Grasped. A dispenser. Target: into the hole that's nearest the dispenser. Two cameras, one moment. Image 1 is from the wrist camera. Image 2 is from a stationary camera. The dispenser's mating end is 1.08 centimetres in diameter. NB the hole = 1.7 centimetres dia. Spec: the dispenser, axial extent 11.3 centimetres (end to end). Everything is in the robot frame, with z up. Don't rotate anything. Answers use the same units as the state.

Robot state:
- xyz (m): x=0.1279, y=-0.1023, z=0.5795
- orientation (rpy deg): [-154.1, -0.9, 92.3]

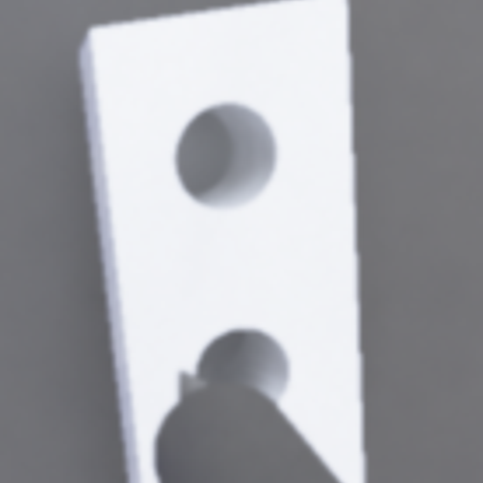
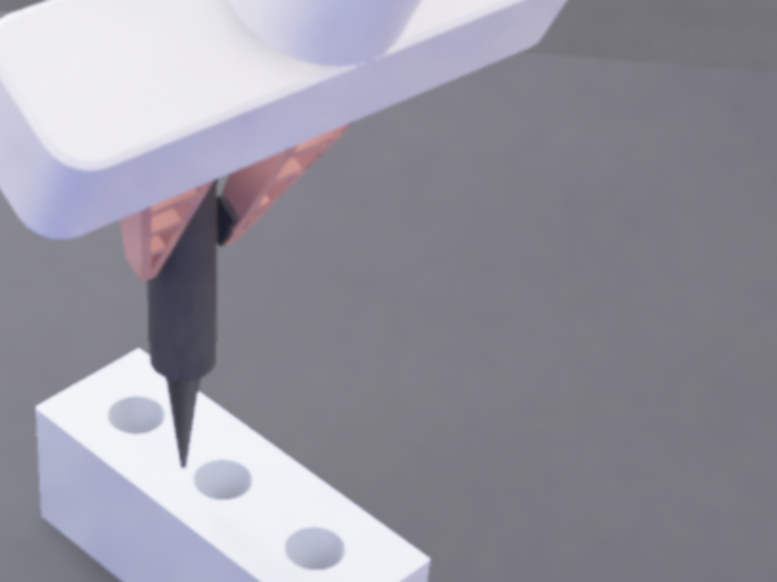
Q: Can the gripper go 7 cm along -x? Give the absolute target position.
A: x=0.0579, y=-0.1023, z=0.5795
